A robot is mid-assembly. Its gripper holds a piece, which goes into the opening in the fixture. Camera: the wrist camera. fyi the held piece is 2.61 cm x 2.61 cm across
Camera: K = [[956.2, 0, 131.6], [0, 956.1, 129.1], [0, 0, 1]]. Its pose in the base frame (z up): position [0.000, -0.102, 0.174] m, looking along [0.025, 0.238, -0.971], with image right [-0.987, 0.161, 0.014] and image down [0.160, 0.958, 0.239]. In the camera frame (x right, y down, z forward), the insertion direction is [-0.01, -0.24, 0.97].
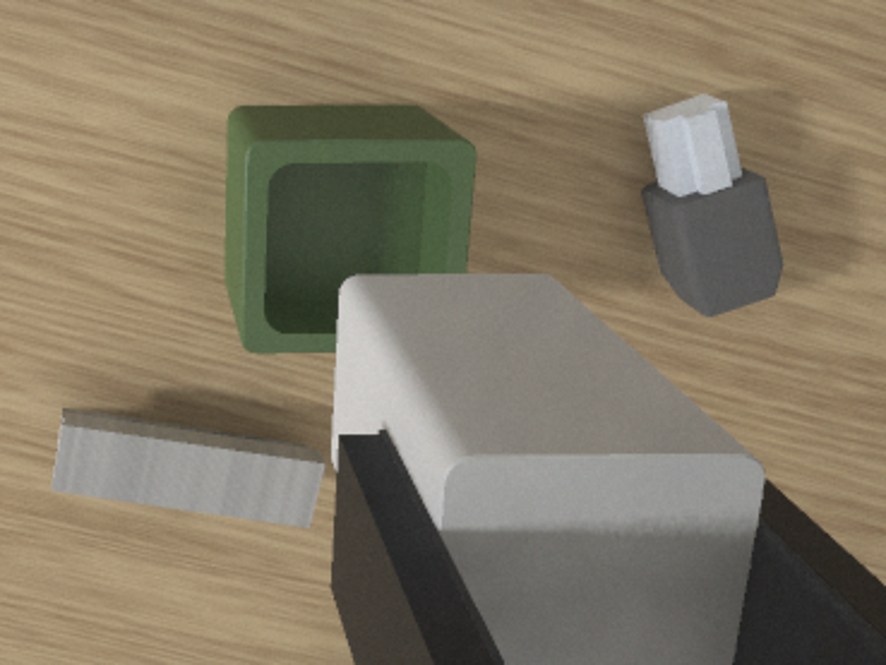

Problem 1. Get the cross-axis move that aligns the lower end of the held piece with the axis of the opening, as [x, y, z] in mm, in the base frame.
[0.1, 0.4, 0.0]
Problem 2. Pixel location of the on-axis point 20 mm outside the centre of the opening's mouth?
(390, 300)
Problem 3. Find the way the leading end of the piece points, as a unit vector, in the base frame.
[-0.01, 0.00, -1.00]
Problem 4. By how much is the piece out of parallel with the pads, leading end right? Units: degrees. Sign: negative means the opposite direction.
1
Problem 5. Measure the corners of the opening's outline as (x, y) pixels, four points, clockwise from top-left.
(268, 163), (453, 161), (440, 332), (263, 334)
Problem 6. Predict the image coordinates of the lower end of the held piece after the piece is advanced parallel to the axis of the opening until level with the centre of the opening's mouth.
(356, 247)
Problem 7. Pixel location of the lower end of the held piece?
(442, 373)
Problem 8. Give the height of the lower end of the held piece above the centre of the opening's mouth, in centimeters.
4.3 cm
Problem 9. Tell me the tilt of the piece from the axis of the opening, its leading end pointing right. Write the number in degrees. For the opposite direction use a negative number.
0
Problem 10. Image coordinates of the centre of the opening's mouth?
(356, 249)
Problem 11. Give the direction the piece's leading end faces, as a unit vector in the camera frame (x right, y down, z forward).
[-0.01, -0.24, 0.97]
